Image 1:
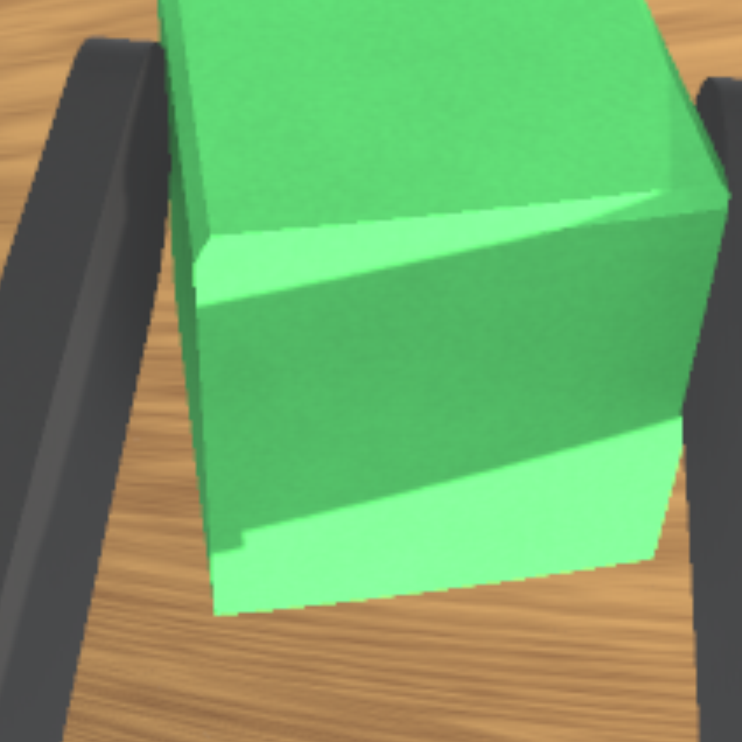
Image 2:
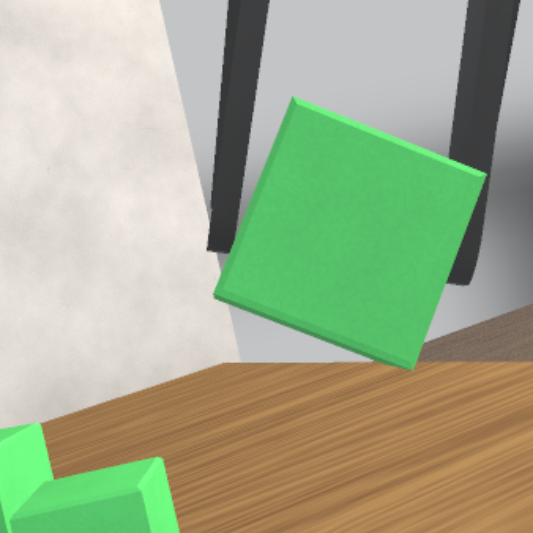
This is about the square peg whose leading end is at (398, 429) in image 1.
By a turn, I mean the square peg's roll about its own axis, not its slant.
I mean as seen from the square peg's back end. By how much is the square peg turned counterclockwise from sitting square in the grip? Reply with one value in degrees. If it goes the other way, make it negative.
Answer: 13.6
